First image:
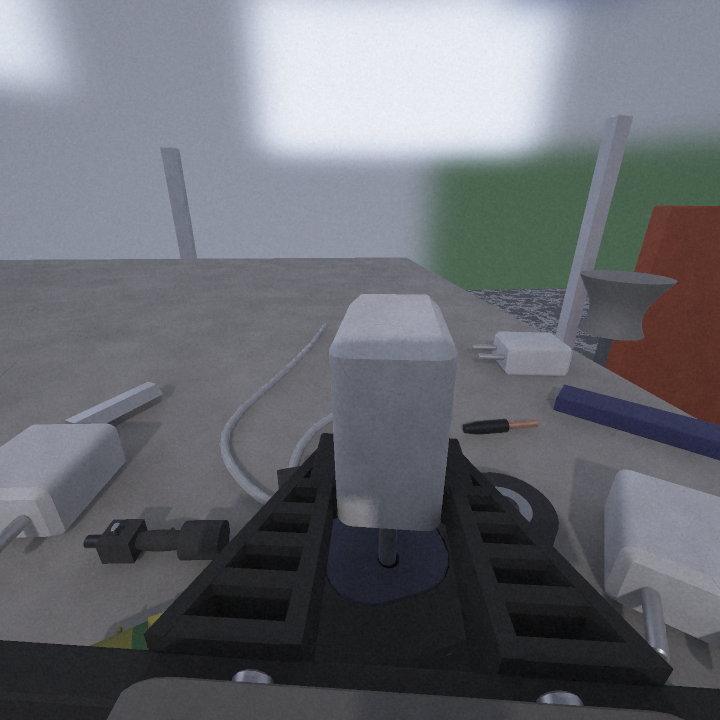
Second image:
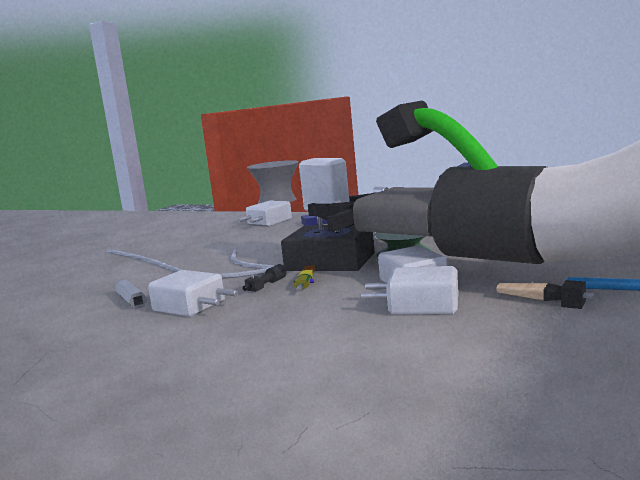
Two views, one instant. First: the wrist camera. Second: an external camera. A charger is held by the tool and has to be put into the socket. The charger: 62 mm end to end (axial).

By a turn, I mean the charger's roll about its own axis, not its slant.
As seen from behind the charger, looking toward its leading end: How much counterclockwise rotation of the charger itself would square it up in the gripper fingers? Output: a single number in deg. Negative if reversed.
2.4

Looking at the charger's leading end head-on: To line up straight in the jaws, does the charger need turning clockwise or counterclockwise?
clockwise

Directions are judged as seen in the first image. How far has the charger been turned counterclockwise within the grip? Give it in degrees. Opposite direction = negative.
-2.4
